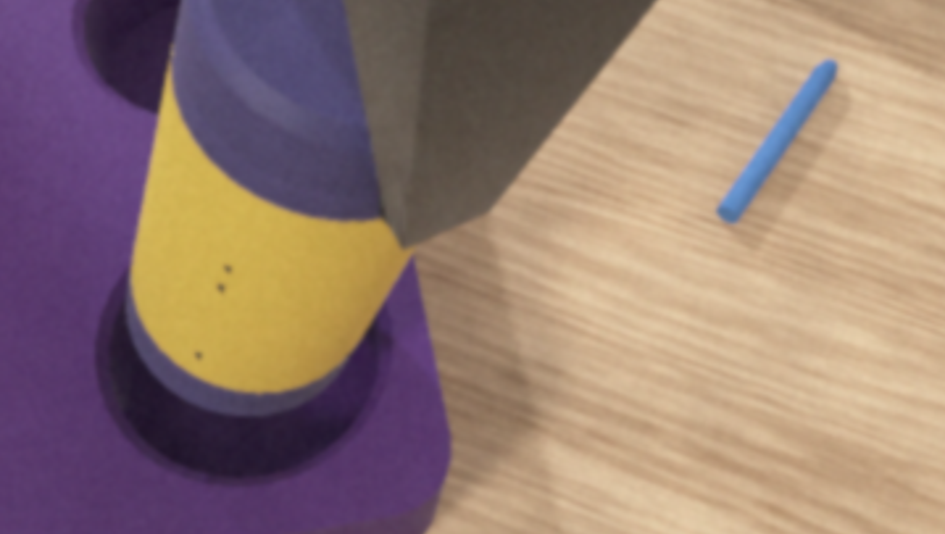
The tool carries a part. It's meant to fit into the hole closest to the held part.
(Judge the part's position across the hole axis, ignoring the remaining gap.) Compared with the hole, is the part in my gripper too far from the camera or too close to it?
It's too far from the camera.
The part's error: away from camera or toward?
Away from the camera.
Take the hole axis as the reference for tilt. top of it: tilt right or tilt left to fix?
left
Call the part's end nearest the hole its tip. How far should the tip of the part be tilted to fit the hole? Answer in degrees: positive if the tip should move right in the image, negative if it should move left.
+13°
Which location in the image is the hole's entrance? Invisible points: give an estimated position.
x=245, y=341
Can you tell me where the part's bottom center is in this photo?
x=243, y=310
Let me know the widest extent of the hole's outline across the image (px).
275
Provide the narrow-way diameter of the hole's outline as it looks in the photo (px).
251
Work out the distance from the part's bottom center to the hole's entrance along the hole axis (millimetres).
6
